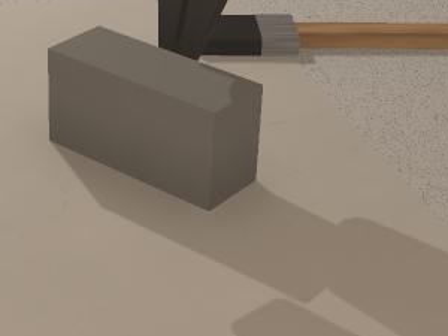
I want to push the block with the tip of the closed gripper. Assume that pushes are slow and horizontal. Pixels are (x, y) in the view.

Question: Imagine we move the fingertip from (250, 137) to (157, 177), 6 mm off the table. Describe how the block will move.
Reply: It slides, and turns clockwise by about 35° (seen from above).
